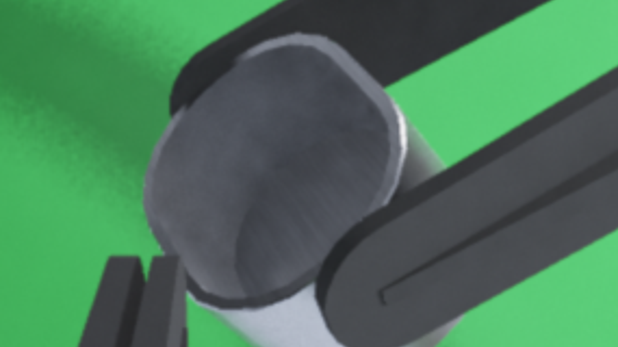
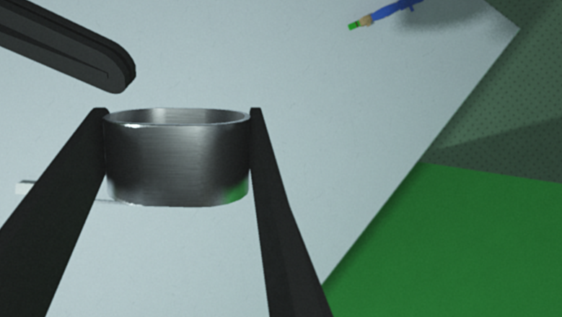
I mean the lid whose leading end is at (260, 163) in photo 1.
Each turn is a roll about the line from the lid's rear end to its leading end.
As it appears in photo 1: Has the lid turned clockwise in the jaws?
yes
